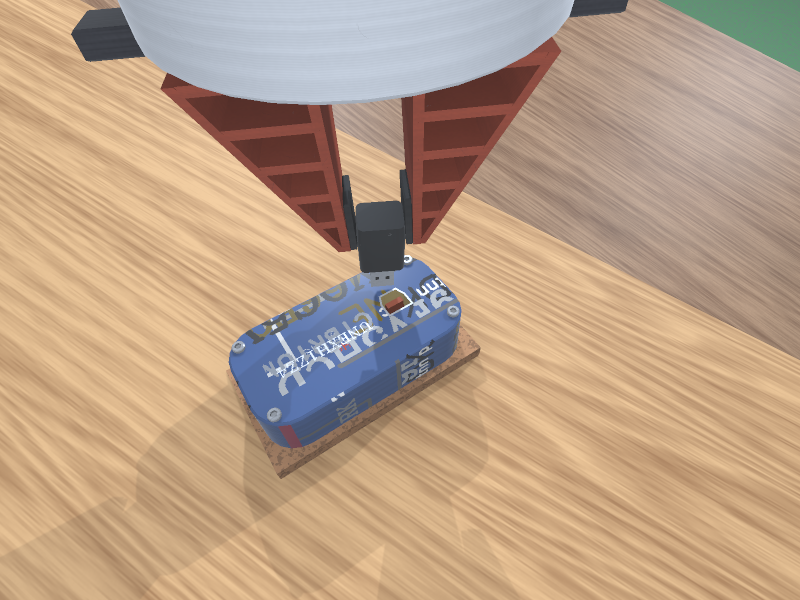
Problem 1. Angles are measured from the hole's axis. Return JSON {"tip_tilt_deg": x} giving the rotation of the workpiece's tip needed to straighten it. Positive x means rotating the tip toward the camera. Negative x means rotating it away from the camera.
{"tip_tilt_deg": 9}

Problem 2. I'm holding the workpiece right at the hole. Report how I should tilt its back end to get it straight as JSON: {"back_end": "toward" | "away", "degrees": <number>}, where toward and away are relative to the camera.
{"back_end": "away", "degrees": 9}

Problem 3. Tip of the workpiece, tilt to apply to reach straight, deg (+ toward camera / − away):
9°

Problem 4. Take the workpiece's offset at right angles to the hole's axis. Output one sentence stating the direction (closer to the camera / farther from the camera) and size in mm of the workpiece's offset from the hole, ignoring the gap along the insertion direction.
The workpiece is 7.6 mm farther from the camera.

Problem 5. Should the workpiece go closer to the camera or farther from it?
Closer

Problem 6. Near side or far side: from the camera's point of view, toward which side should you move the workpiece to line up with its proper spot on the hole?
Near side

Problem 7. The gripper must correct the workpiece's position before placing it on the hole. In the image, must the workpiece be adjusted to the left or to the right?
To the right

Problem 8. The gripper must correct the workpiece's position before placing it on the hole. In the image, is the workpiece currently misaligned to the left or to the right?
To the left

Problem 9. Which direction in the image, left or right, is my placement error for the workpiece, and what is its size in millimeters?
Left, 3.7 mm

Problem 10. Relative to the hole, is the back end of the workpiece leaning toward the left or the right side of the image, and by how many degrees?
Toward the right side, 2 degrees

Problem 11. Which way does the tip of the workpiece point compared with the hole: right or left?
Left

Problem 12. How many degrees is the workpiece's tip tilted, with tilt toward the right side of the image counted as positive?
-2°

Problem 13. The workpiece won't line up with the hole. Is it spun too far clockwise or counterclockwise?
It's spun 28° too far clockwise.

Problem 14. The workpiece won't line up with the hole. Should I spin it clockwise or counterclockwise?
Spin it 28° counterclockwise.

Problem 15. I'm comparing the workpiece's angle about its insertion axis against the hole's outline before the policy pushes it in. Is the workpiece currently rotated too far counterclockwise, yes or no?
No.
